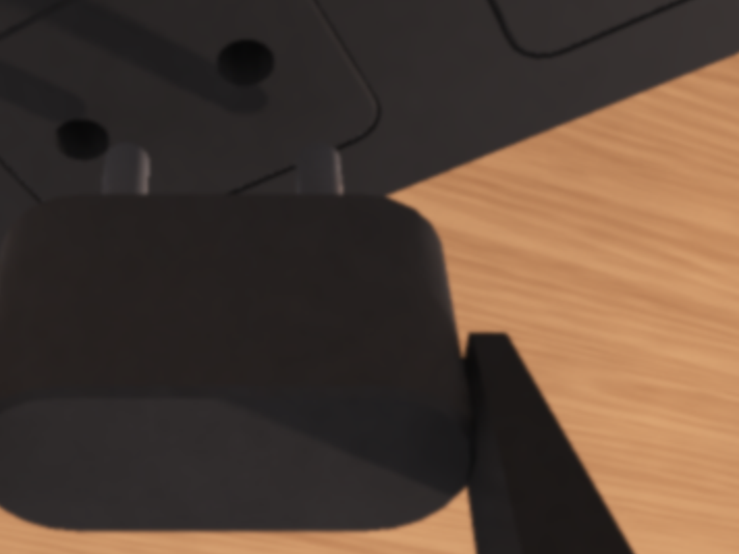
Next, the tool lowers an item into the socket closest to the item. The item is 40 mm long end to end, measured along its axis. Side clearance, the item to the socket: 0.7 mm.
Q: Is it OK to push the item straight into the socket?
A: Not yet. Tilt the item's tail end 7° farther from the camera, pivoting on its leading end. Twist it 30° counterclockwise, as seen from its tail end. Shift the item 6 mm left and 4 mm closer to the camera. Then slide it straight in.
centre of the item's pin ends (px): (222, 157)
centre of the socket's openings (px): (161, 102)
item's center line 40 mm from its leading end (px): (222, 466)
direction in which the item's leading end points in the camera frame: [0.00, -0.73, 0.68]
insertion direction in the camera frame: [-0.03, -0.80, 0.60]
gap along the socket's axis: 4 mm
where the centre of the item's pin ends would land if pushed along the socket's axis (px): (221, 133)
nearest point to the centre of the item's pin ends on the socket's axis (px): (161, 127)
